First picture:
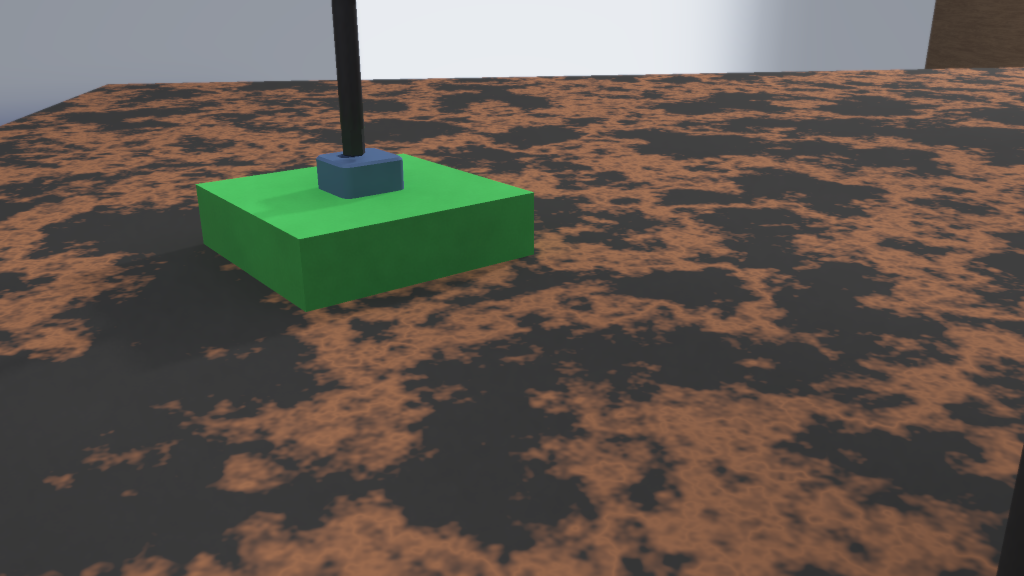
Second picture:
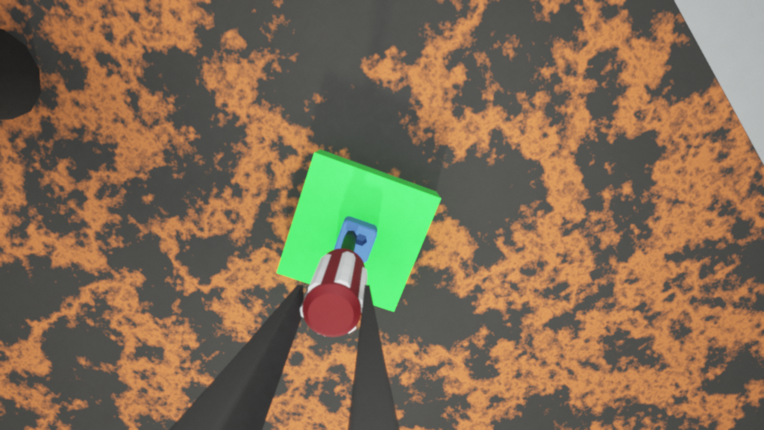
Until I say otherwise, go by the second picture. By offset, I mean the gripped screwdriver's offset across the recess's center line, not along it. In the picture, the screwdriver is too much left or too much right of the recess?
Too much left
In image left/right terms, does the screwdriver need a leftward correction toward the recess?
No
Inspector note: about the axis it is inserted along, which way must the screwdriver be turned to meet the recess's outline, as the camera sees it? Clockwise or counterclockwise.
clockwise
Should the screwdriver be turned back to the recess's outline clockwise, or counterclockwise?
clockwise
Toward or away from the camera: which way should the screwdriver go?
Away from the camera
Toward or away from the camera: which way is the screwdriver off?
Toward the camera
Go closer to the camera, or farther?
Farther.
